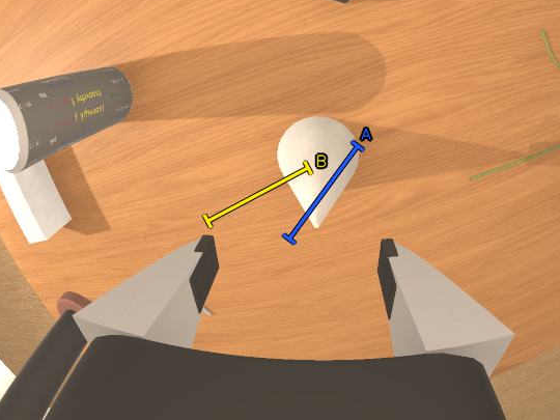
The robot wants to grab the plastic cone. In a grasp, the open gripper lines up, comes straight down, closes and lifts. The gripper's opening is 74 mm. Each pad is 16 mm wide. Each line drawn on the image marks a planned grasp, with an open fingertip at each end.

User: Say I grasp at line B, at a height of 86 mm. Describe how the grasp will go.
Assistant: The fingers miss it, and close on air.
